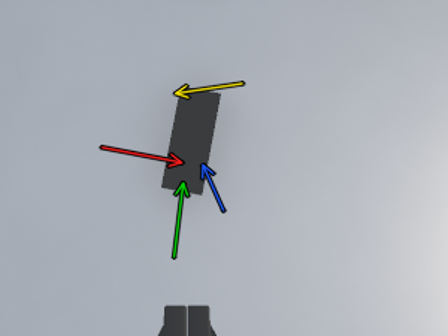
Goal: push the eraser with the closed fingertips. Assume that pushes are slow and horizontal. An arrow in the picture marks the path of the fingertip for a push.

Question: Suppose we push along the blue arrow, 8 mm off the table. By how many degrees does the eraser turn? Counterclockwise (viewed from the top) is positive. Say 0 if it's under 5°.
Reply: -16
